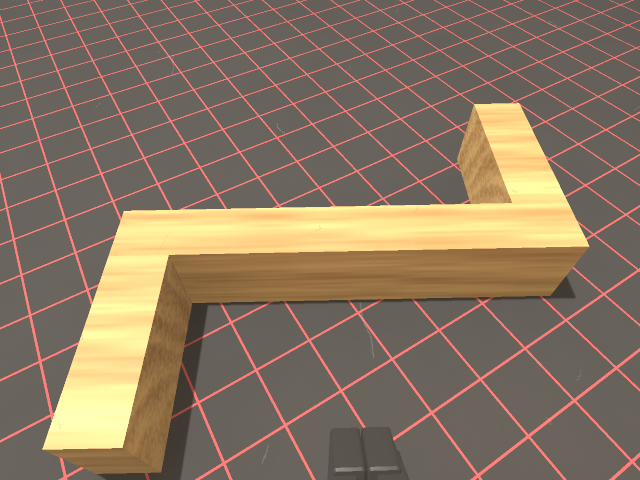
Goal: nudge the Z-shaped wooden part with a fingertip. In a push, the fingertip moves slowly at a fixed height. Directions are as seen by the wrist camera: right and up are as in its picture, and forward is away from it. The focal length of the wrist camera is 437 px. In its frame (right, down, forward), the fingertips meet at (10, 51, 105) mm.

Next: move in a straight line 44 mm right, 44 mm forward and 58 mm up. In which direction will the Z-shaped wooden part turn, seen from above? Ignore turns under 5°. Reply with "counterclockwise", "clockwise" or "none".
counterclockwise

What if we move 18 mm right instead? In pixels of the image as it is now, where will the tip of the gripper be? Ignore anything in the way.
(434, 452)

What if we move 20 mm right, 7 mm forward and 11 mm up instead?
(435, 397)

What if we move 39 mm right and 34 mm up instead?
(523, 311)

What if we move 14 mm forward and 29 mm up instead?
(355, 321)

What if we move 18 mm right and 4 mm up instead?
(436, 434)
